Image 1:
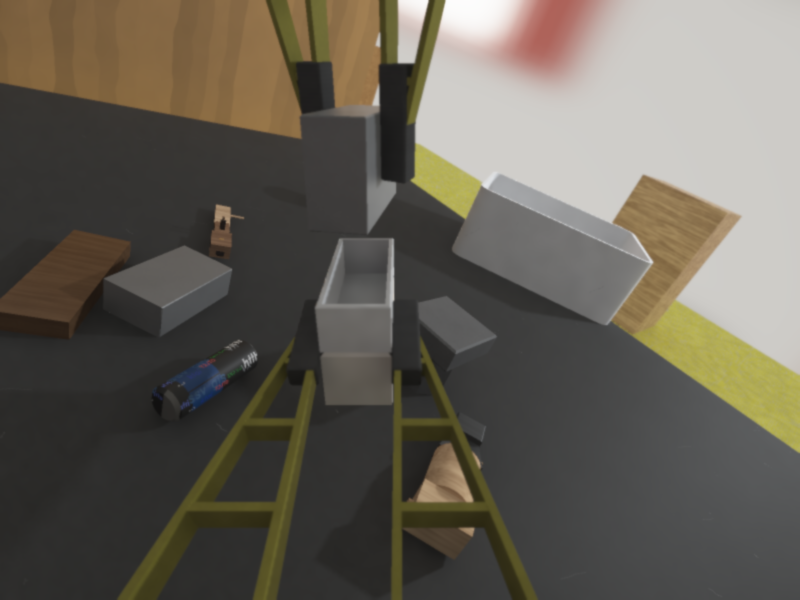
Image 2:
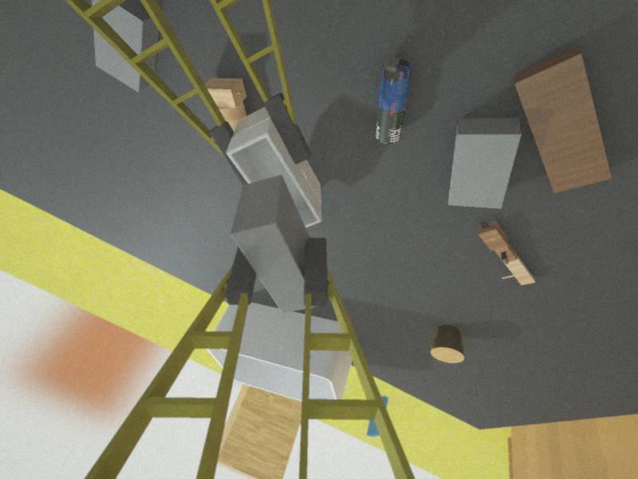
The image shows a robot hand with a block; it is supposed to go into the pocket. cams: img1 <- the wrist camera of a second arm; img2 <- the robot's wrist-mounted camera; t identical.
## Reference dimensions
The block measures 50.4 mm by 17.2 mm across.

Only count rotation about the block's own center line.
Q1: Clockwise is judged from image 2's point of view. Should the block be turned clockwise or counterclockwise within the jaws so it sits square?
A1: Clockwise
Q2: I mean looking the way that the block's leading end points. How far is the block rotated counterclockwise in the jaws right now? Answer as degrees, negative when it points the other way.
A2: 18
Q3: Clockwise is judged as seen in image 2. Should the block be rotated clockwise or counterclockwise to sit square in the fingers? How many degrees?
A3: 18° clockwise
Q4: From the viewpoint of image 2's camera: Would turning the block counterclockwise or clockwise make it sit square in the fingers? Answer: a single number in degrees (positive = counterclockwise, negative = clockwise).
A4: -18
